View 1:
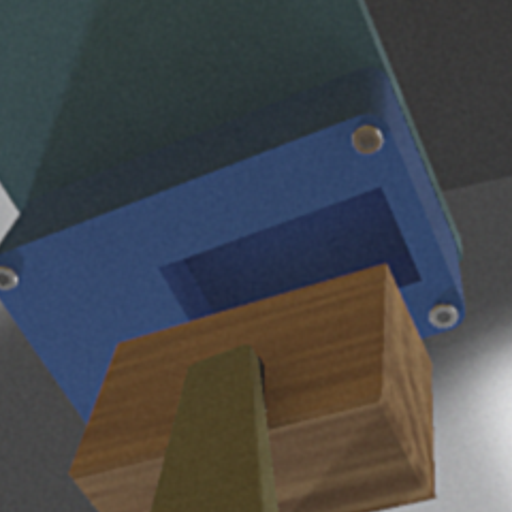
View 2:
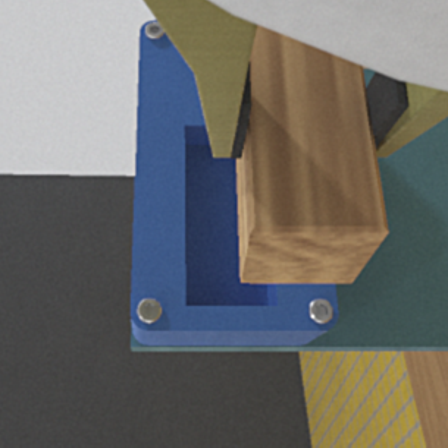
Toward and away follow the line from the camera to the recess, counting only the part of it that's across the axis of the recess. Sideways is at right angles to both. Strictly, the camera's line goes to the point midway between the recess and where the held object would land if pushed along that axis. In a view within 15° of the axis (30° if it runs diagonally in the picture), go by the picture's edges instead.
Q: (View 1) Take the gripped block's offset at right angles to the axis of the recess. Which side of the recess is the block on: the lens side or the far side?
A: the lens side
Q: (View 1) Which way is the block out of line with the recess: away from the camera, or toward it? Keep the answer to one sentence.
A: It is out of line toward the camera.
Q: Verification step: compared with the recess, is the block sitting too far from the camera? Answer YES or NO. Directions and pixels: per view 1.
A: NO
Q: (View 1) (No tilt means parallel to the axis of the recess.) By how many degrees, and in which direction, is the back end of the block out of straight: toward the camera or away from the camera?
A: 5.2°, away from the camera
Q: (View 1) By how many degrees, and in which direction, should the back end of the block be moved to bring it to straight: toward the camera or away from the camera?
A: 5.2°, toward the camera
